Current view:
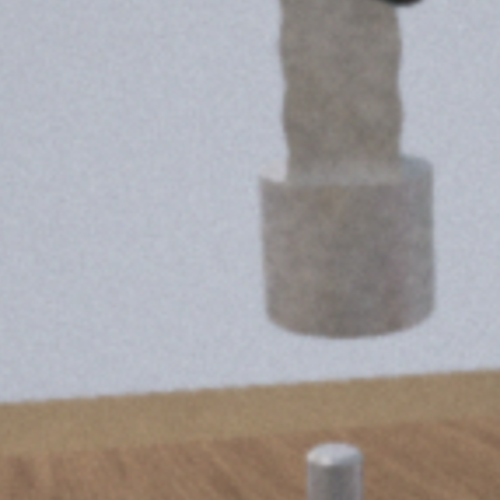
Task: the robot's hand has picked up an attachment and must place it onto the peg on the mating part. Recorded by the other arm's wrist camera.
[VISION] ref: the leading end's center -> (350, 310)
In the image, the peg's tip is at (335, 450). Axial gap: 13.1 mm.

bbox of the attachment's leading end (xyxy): [265, 285, 434, 339]
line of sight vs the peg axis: 73 deg
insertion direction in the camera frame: [0.00, 0.99, 0.11]
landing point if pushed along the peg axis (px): (349, 448)
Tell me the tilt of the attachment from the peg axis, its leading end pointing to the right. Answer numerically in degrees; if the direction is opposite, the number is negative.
2
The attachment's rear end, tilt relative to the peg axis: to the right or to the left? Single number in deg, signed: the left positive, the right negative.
2
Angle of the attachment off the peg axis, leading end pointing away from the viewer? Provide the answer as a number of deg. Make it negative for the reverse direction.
9
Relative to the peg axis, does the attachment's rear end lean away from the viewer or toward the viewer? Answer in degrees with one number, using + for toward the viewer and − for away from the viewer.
9
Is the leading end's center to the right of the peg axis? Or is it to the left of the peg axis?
right
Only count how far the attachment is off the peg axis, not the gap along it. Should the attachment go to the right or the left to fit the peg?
It should go to the left.
